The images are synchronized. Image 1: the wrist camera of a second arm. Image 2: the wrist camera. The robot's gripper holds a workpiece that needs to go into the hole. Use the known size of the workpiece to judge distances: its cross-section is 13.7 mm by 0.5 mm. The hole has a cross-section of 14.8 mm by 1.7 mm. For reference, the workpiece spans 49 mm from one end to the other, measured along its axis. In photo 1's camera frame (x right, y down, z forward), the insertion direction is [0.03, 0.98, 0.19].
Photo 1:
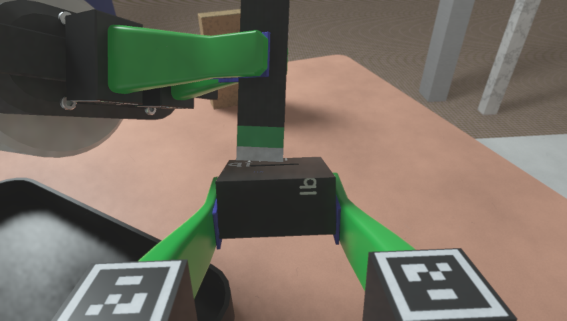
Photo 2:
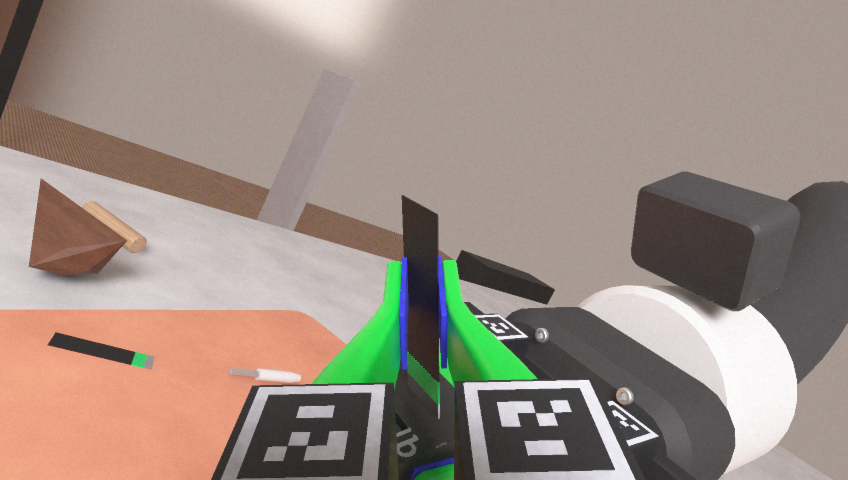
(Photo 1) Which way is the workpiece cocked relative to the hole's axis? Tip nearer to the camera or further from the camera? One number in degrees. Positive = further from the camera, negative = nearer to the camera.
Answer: -6
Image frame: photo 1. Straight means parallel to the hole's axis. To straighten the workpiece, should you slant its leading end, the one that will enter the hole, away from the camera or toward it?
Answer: away
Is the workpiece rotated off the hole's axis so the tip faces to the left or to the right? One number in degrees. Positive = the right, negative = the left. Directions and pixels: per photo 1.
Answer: -4
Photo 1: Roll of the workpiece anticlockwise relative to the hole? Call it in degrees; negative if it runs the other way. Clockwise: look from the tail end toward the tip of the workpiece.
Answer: -2
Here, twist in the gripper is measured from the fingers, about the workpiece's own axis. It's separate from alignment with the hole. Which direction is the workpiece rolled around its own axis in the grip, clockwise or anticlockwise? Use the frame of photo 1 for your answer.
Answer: anticlockwise
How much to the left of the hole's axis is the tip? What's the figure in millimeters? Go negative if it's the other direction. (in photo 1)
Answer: 4.3
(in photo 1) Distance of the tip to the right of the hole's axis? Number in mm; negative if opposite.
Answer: -4.3
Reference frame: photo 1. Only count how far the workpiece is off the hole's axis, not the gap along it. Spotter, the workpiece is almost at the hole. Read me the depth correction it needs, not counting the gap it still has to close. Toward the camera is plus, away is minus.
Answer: -6.4 mm
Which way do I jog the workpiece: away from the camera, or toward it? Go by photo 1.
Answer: away
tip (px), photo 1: (259, 160)
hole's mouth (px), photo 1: (274, 164)
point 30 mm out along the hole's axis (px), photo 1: (270, 65)
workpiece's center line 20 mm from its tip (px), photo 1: (262, 91)
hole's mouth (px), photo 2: (389, 407)
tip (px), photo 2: (423, 401)
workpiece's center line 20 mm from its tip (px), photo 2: (421, 328)
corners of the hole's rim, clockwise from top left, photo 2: (371, 389), (377, 387), (408, 427), (402, 429)
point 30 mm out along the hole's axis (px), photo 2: (400, 297)
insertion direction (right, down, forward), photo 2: [-0.11, 0.91, 0.40]
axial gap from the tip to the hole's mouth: 2.7 mm
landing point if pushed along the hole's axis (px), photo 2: (422, 410)
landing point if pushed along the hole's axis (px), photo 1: (260, 169)
